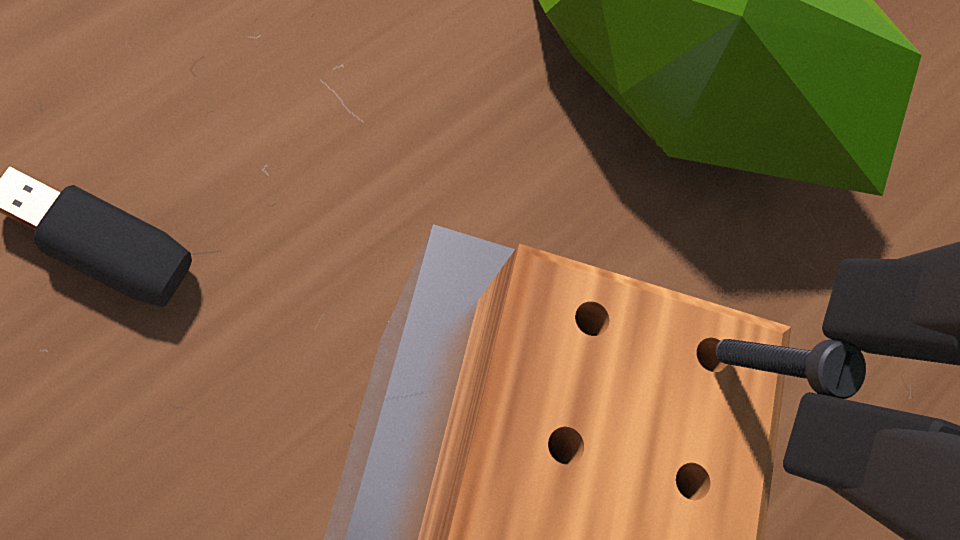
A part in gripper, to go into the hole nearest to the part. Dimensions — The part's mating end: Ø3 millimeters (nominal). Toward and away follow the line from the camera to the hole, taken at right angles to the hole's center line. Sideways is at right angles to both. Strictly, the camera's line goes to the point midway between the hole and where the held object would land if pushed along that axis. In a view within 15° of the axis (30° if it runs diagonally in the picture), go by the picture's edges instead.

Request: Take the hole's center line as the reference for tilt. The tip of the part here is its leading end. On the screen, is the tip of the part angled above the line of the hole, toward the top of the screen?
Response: Yes
